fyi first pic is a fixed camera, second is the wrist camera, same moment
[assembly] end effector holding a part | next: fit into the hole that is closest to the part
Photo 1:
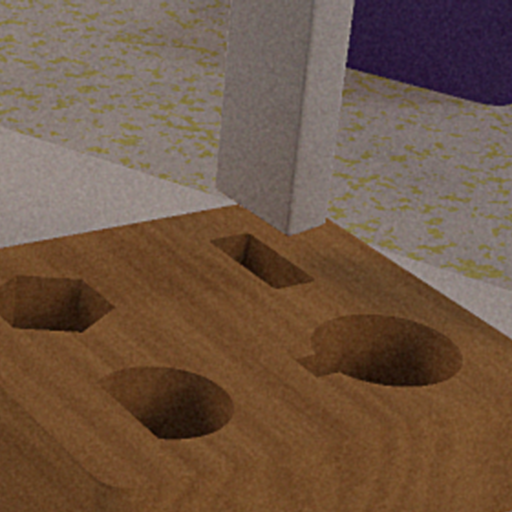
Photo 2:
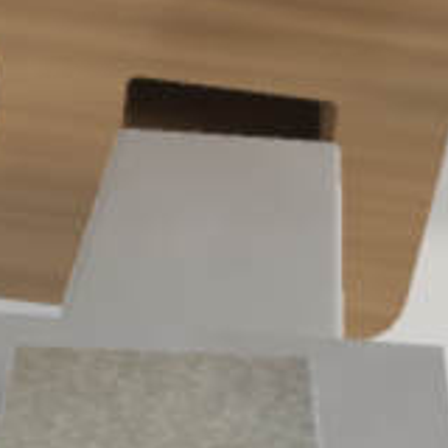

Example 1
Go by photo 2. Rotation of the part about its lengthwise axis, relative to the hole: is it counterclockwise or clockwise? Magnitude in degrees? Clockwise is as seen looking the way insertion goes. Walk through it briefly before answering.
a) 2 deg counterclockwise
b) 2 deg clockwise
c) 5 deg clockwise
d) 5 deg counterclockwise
Across its leading end, its midline runs from (124, 171) to (328, 185)
Matched to the hole, that would run from (125, 163) to (326, 193)
So it's rolled about 5° counterclockwise
So: d
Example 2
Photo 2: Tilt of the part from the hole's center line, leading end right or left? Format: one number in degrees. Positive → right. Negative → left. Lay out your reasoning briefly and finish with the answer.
Leading end at (226, 178)
30 mm back along its center line: (213, 264)
If it were straight, that would be at (222, 282)
The difference has a component of 9.7 px left
At about 7.67 px/mm, that's 9.7 / 7.67 = 1.3 mm
Its tail end leans asin(1.3 / 30) = 2° that way, so its leading end points right
So: +2
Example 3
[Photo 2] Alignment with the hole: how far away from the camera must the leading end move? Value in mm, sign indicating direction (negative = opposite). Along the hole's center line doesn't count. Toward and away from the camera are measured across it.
+0.1
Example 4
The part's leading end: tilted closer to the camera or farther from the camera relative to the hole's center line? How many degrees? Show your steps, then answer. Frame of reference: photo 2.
If it were straight, the part would be seen about 26° from end-on
It's seen about 21° from end-on
Its tail end leans 26 - 21 = 5° closer to the camera, so its leading end points farther from the camera
So: 5 deg farther
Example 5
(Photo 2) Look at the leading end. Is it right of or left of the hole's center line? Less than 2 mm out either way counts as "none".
none
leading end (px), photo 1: (268, 207)
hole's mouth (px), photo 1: (261, 260)
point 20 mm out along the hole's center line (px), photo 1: (271, 192)
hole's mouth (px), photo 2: (227, 132)
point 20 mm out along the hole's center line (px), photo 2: (225, 193)
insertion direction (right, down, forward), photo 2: [0.06, -0.67, 0.74]
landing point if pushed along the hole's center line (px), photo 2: (227, 132)
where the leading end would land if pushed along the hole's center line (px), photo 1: (261, 260)
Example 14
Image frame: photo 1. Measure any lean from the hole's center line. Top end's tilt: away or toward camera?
toward
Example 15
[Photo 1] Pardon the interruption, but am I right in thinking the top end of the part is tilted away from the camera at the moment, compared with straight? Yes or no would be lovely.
No
